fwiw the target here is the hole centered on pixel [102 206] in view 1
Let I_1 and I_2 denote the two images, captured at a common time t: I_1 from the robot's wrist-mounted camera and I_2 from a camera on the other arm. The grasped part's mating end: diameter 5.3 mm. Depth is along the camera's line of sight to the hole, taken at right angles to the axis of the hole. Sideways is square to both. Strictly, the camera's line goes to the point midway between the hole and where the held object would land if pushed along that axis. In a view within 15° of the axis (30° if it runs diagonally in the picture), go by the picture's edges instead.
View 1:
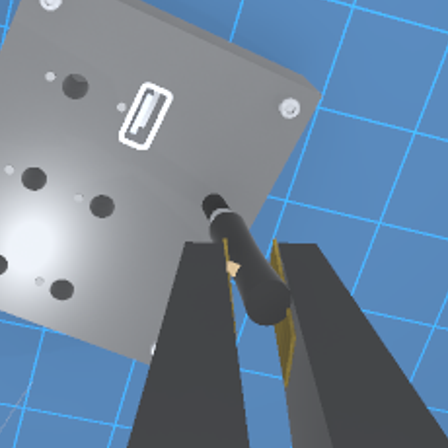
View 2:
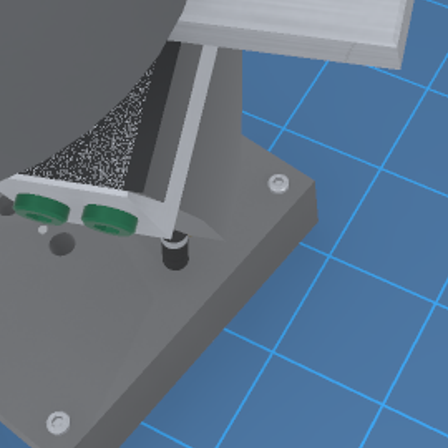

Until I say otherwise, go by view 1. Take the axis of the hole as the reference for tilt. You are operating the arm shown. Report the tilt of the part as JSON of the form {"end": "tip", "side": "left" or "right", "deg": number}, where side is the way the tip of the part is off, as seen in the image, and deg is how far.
{"end": "tip", "side": "left", "deg": 6.4}

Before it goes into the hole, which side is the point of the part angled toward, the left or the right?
It's angled toward the left.

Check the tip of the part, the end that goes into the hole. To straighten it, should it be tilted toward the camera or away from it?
Toward the camera

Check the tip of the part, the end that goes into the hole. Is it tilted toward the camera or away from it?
Away from it

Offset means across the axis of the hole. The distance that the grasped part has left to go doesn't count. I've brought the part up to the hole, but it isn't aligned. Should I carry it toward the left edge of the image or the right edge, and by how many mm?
The left edge, 25 mm
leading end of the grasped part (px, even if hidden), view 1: [212, 203]
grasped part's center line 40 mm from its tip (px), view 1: [266, 297]
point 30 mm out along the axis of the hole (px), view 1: [89, 284]
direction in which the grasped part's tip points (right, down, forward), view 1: [-0.15, -0.17, 0.97]
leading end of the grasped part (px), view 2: [175, 261]
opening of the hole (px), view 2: [62, 244]
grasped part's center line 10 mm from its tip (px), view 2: [174, 235]
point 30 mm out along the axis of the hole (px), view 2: [20, 164]
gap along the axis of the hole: 0 mm
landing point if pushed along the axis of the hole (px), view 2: [176, 262]
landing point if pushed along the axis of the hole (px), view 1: [212, 202]
